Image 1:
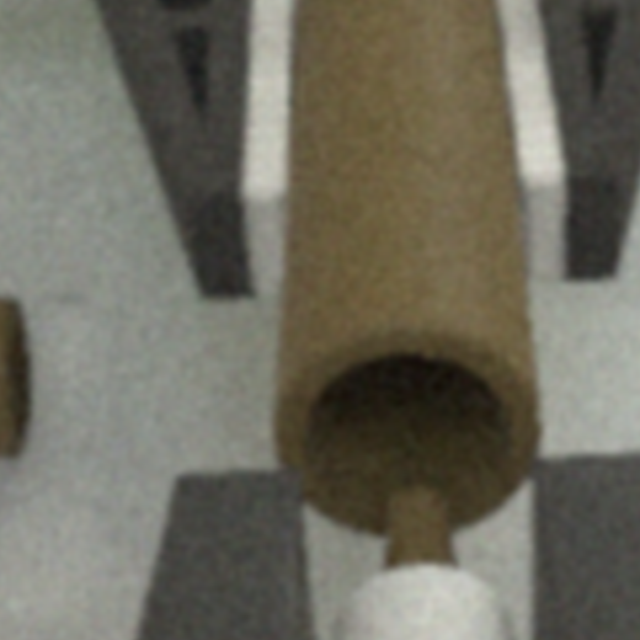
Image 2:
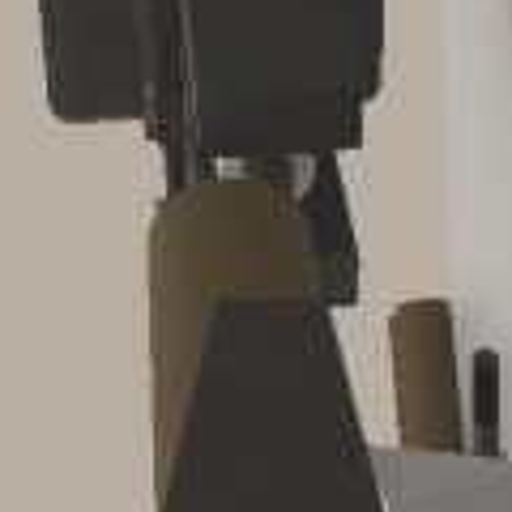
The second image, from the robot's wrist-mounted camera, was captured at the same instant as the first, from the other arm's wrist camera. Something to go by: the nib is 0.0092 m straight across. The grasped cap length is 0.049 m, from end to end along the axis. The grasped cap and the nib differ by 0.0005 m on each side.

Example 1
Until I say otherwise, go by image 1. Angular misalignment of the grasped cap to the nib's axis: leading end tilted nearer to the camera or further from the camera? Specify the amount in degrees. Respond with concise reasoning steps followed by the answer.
Leading end at (408, 439)
30 mm back along its center line: (400, 142)
If it were straight, that would be at (395, 153)
The difference has a component of 10.6 px nearer to the camera
At about 15.31 px/mm, that's 10.6 / 15.31 = 0.7 mm
Its tail end leans asin(0.7 / 30) = 1° that way, so its leading end points further from the camera
So: further, 1°

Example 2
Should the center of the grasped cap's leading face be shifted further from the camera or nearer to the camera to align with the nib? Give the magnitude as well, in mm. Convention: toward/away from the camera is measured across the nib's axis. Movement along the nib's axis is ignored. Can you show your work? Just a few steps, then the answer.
Image 1: leading end at (408, 439), nib at (417, 510)
Image 2: leading end at (228, 241), nib at (278, 238)
Let g be the gap along the axis, d the offset away from image 1's camera, and s the offset to the right in image 1
s ≈ -0.3 mm
In image 1 it looks 3.5 mm out along the axis: 0.6 g - 0.8 d = 3.5
In image 2 it looks -4.0 mm across the axis (right is positive): 0.99 d - 0.12 s = -4.0
Solving: g = 0.4 mm, d = -4.1 mm
So: further, 4.1 mm

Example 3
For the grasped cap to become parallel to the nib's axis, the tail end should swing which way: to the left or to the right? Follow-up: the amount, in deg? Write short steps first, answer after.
Leading end at (408, 439)
30 mm back along its center line: (400, 142)
If it were straight, that would be at (395, 153)
The difference has a component of 5.3 px to the right
At about 16.72 px/mm, that's 5.3 / 16.72 = 0.3 mm
Its tail end leans asin(0.3 / 30) = 1° that way, so its leading end points to the left
So: left, 1°

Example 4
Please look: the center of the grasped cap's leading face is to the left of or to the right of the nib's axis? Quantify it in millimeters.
left, 0.3 mm

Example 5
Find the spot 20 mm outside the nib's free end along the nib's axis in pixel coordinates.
(407, 301)

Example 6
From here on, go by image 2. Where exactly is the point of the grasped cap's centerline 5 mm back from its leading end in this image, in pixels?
(232, 280)

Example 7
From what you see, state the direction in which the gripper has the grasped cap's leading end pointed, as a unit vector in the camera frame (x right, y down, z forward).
[-0.04, -0.57, 0.82]

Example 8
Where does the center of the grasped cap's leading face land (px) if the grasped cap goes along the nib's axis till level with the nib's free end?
(228, 239)

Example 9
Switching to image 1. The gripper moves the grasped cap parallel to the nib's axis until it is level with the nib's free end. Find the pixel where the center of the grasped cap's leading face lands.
(408, 443)

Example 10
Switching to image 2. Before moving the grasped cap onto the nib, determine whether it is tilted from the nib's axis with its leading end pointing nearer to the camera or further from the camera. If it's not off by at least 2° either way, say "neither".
neither
